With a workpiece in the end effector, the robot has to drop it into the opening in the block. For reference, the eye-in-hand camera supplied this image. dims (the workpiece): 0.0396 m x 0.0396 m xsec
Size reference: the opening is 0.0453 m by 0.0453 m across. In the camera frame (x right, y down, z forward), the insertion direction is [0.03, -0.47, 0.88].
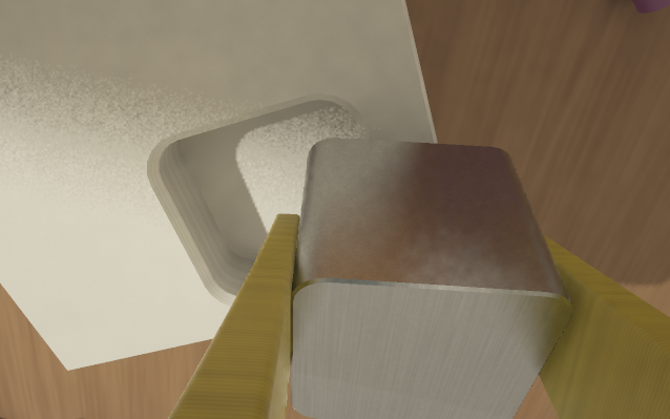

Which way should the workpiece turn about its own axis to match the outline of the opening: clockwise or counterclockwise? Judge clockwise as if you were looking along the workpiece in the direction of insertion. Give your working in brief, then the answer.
Across its leading end, its midline runs from x=308, y=212 to x=490, y=223
Matched to the opening, that would run from x=312, y=234 to x=493, y=199
So it's rolled about 20° clockwise
So: Counterclockwise
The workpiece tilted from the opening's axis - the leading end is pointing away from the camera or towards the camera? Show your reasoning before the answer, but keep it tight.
If it were straight, the workpiece would be seen about 33° from end-on
It's seen about 43° from end-on
Its rear end leans 43 - 33 = 10° away from the camera, so its leading end points towards the camera
So: Towards
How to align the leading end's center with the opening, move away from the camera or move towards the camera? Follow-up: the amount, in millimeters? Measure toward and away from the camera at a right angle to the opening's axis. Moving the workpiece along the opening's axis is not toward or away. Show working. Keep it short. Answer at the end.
Leading end at x=399, y=217, opening at x=278, y=213
Gap along the axis ≈ 5.6 mm
Pushed straight in, it lands at x=396, y=204
Its miss has a component of 9.7 px towards the camera
Scale that way ≈ 3.82 px/mm
Offset = 9.7 / 3.82 = 2.5 mm
So: Away, 2.5 mm
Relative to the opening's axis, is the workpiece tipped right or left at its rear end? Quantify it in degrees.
Left, 2°
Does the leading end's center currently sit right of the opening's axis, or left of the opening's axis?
Right
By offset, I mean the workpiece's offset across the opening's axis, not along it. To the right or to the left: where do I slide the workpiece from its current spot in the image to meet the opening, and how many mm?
To the left, 26.5 mm
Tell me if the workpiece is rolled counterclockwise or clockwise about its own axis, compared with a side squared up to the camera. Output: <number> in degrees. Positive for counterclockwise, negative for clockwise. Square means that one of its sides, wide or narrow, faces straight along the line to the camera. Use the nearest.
-12
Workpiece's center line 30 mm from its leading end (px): x=411, y=341
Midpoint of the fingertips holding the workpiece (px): x=399, y=247
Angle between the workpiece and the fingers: 19°
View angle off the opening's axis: 32°
